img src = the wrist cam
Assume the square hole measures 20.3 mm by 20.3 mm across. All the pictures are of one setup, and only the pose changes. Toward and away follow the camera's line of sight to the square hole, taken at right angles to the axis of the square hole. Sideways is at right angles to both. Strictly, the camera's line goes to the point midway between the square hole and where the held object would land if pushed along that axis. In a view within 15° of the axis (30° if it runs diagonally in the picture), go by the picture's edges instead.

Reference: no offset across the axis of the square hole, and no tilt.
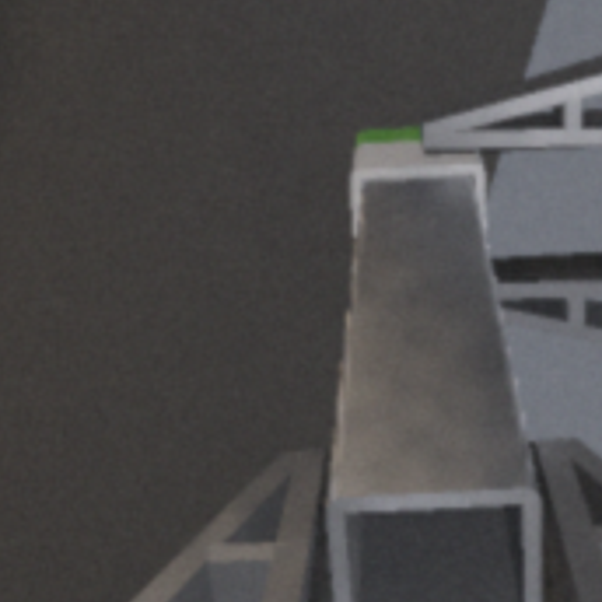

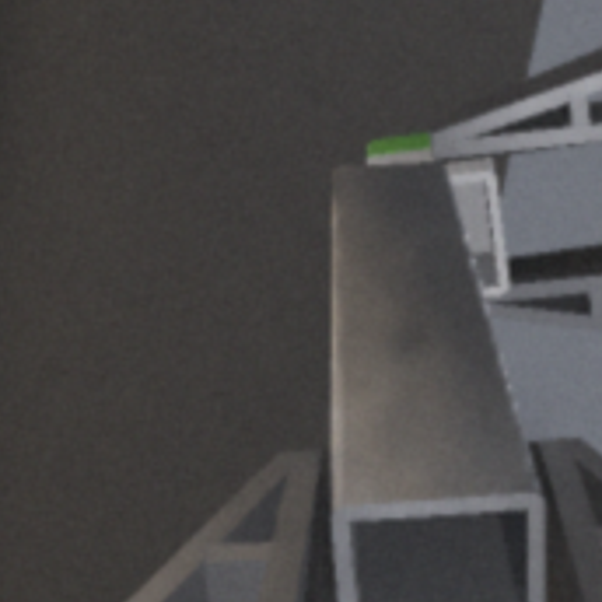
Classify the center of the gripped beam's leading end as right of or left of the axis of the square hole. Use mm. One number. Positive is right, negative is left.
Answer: -7.8

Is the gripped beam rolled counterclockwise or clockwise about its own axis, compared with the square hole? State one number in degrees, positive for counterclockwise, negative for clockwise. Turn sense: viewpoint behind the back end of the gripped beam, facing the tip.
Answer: -5

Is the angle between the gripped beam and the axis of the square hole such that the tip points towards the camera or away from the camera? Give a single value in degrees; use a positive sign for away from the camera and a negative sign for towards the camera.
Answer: 0

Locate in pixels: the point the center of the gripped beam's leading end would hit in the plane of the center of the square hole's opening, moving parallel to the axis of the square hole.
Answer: [392, 214]

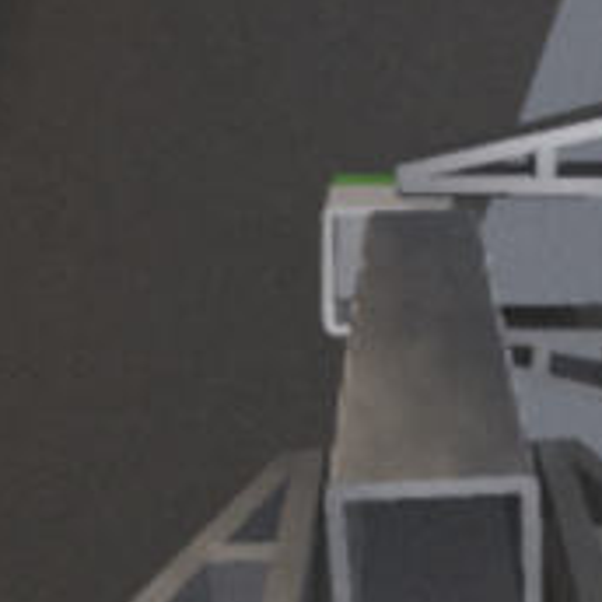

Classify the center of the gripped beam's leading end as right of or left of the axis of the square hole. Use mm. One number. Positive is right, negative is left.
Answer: 6.2

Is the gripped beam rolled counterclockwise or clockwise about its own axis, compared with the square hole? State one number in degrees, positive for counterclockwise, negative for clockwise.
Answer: 3

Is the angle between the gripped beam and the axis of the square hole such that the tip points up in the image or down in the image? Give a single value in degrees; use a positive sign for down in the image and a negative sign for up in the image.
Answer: -1

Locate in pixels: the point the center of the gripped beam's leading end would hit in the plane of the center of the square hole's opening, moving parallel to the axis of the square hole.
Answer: [423, 260]

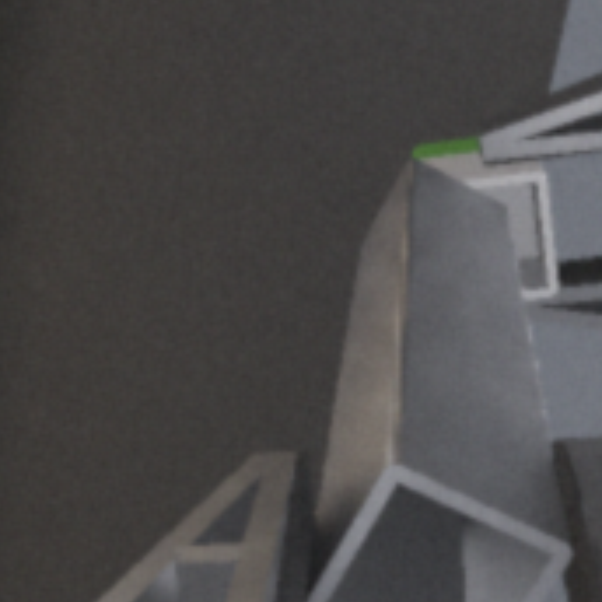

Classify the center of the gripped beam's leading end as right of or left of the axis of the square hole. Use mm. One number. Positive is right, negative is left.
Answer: -9.1

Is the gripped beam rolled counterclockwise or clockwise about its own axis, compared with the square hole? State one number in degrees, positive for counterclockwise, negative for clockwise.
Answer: -35

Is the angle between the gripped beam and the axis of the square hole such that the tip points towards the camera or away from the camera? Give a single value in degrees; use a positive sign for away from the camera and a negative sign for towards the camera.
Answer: 0

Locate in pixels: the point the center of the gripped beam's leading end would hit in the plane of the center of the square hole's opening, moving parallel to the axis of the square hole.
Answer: [433, 226]

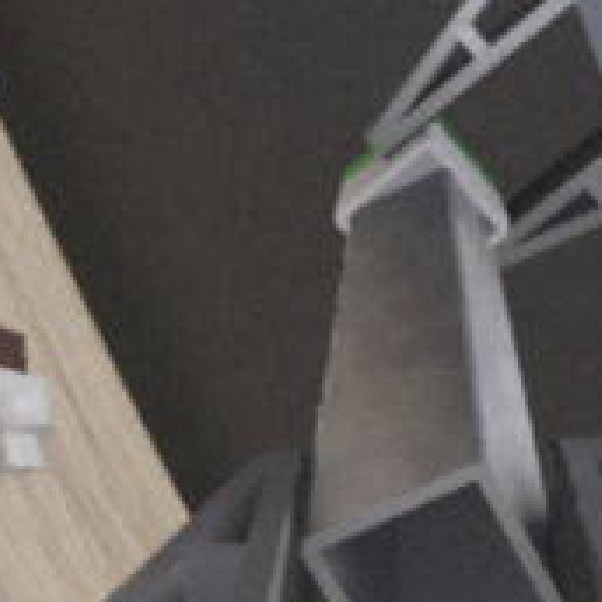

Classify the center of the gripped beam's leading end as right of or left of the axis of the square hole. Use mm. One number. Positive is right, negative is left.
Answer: 0.1

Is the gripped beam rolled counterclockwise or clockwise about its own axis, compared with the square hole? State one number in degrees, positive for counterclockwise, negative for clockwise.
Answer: -14

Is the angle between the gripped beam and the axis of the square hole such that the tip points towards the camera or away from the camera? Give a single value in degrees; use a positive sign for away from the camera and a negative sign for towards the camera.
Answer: 0

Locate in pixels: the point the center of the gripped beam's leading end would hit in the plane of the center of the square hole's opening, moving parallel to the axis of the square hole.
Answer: [423, 223]

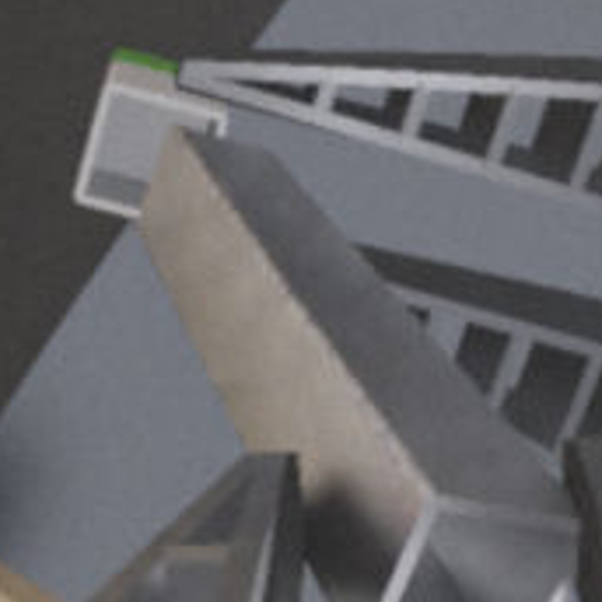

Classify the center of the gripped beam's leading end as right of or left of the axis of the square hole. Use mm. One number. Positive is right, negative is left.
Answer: 10.0

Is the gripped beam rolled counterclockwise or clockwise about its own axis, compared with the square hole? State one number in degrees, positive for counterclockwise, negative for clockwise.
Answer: -3

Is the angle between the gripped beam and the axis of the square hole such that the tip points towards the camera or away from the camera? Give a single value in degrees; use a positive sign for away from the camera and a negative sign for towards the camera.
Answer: -2

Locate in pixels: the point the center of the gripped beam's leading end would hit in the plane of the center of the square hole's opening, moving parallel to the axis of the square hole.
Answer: [204, 164]

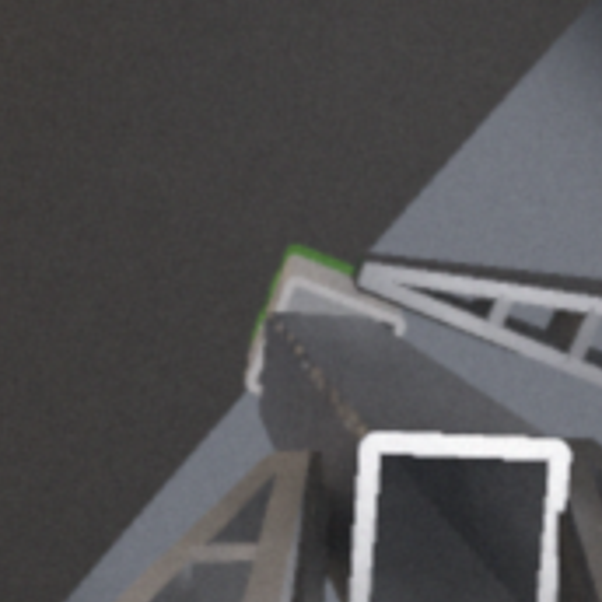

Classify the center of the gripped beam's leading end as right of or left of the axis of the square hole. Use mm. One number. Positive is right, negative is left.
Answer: -1.8

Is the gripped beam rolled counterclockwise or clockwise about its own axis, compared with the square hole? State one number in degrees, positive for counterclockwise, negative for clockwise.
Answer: 18

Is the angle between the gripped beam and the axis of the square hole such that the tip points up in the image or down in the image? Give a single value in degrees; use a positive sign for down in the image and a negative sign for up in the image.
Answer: 7

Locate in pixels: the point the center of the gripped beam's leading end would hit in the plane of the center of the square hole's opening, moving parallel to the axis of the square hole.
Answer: [316, 356]

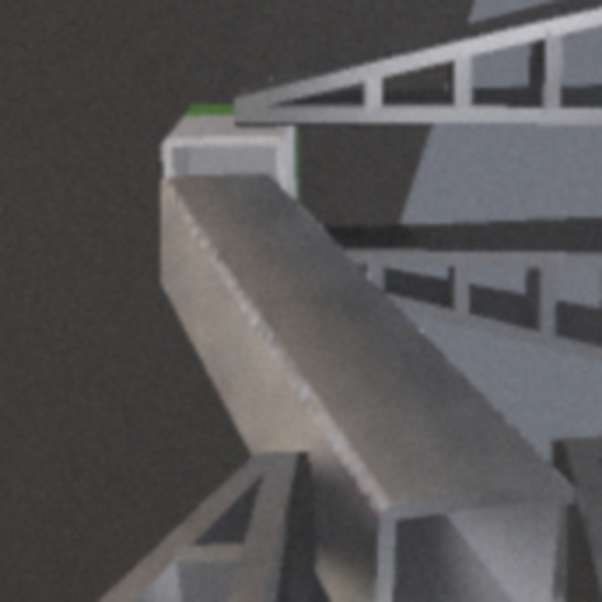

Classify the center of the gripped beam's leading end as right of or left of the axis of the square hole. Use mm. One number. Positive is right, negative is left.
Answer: 1.2

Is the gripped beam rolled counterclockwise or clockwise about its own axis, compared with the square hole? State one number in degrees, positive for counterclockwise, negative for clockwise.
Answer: -3

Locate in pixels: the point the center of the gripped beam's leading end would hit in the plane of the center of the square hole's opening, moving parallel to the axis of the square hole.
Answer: [234, 192]
